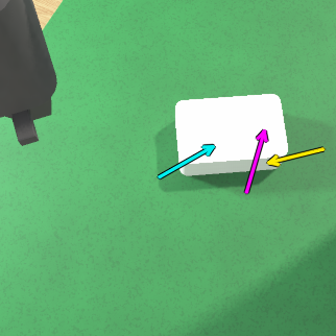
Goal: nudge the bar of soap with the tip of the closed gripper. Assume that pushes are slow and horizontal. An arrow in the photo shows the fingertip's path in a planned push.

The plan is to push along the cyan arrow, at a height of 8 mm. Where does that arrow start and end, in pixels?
From [159, 177] to [212, 146]

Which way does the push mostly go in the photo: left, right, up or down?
right

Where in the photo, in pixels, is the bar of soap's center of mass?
[229, 135]

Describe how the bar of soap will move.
It slides along with almost no turn.
